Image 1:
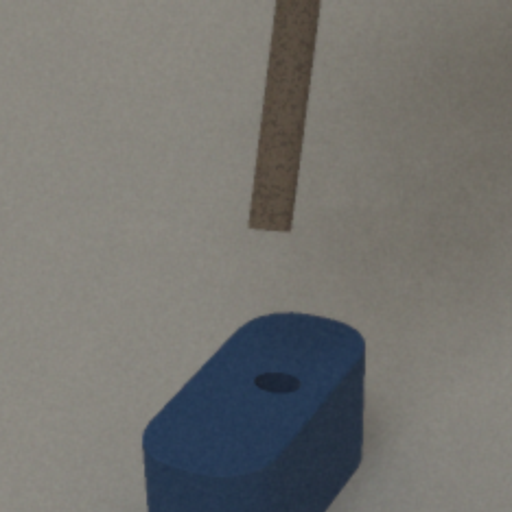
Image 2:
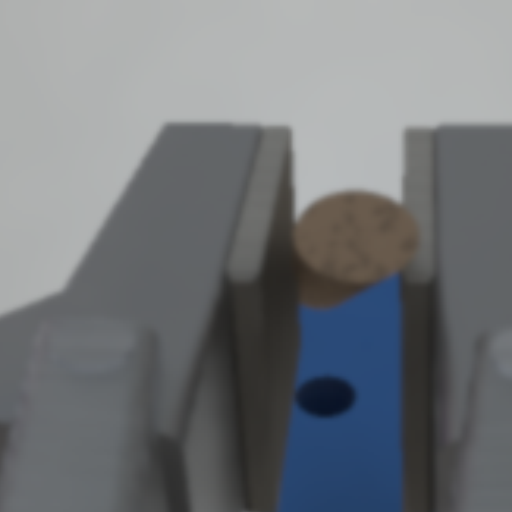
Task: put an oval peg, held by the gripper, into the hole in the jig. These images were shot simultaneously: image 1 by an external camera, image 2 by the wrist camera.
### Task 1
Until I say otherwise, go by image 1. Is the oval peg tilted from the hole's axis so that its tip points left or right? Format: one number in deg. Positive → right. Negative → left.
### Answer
-8

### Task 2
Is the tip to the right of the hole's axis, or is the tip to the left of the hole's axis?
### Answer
left

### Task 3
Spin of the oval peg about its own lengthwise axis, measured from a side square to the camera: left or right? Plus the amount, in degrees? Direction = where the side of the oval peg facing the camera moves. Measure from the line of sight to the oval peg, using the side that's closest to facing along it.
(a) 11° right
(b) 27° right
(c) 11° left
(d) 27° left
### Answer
d

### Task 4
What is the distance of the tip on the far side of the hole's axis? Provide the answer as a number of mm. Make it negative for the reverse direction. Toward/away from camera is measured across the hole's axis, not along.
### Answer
0.3

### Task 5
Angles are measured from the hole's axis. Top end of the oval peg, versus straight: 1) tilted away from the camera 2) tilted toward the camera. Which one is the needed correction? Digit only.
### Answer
2
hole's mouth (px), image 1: (277, 382)
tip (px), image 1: (269, 230)
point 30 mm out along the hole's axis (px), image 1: (275, 227)
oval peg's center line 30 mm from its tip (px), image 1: (293, 38)
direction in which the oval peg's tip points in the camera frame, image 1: [-0.09, 0.98, 0.20]
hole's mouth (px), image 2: (325, 396)
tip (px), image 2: (320, 287)
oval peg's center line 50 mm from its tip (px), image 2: (336, 264)
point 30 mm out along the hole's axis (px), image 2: (310, 285)
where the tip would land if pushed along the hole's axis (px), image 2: (333, 395)
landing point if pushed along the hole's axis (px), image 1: (271, 381)

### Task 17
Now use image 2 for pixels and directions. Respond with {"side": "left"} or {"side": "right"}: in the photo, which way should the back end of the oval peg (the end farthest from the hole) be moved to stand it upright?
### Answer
{"side": "left"}

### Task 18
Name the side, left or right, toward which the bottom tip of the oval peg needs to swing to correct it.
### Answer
right
